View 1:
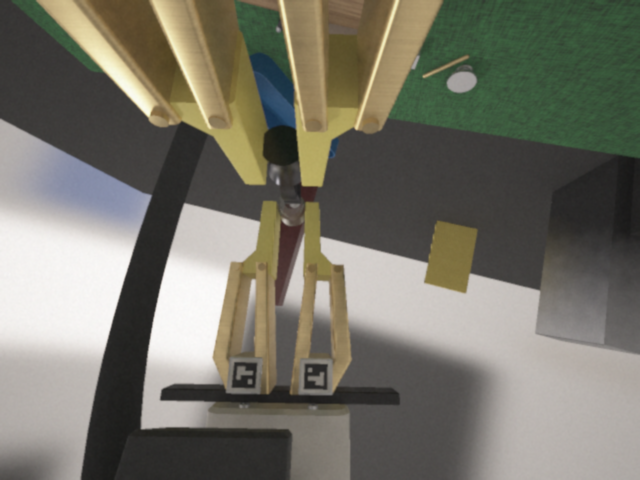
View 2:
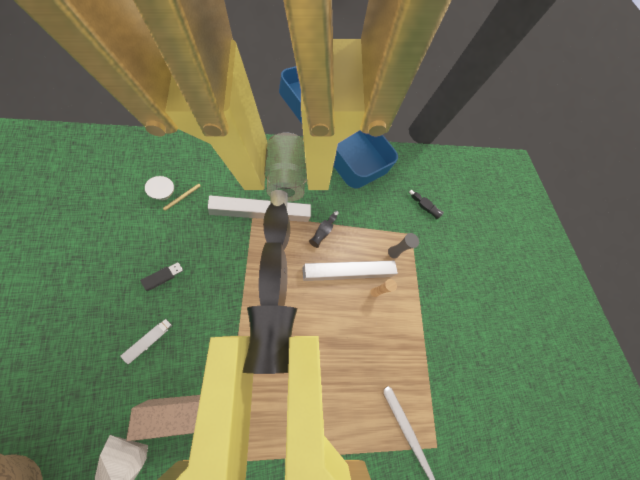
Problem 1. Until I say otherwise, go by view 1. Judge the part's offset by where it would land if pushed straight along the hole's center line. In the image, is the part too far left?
No
